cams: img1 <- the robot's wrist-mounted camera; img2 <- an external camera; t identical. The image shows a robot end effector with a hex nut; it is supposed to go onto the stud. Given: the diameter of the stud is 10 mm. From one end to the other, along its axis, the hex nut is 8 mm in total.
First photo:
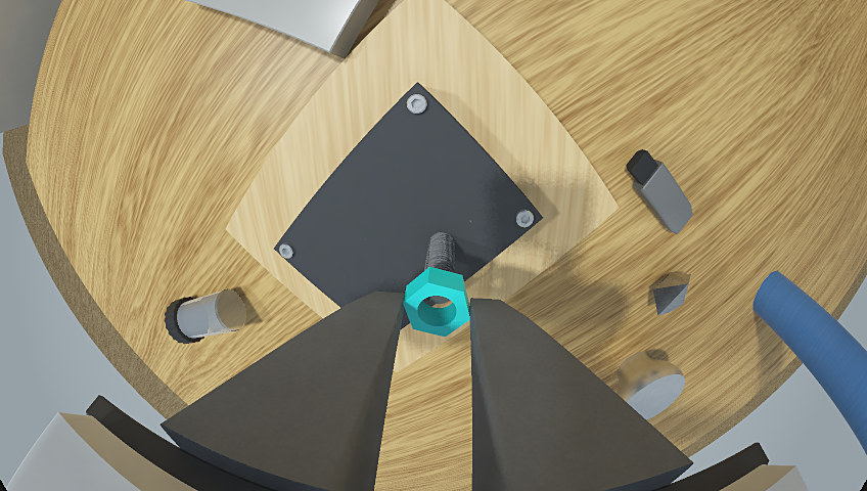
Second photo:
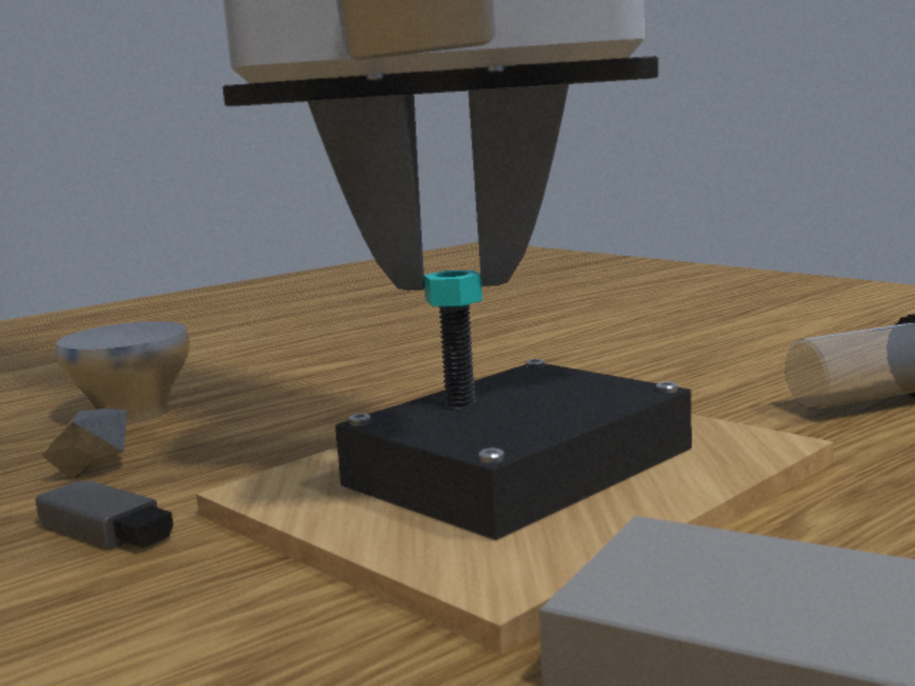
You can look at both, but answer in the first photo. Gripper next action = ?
It's lined up and straight, so slide it straight on.
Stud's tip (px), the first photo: (438, 291)
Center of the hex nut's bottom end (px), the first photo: (438, 293)
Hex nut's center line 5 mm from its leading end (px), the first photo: (437, 303)
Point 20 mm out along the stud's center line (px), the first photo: (434, 337)
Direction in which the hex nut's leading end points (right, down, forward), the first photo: [0.05, -0.40, 0.92]
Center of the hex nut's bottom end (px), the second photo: (453, 301)
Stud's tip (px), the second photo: (454, 305)
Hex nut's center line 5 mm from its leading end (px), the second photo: (452, 285)
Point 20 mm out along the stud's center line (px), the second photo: (449, 241)
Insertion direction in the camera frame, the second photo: [0.06, 0.97, 0.23]
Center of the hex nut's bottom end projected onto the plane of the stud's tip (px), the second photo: (454, 305)
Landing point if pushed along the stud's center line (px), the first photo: (438, 291)
